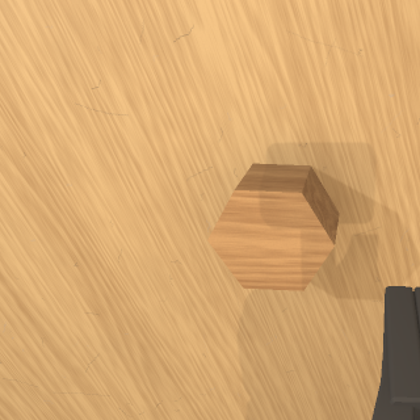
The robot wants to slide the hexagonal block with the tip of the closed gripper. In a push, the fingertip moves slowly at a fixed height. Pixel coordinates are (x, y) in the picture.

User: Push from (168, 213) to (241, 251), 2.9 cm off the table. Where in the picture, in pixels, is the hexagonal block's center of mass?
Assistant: (277, 225)

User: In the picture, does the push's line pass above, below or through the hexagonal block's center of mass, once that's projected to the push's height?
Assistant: Below it

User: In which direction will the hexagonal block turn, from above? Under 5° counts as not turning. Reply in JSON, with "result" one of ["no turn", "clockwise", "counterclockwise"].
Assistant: {"result": "counterclockwise"}
